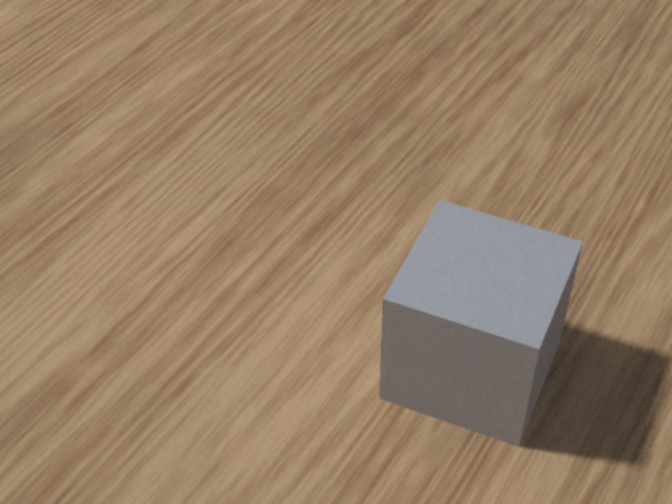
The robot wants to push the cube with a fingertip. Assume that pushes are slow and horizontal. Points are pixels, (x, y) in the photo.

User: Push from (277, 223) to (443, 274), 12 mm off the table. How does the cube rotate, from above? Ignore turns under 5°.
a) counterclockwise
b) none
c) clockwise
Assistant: c
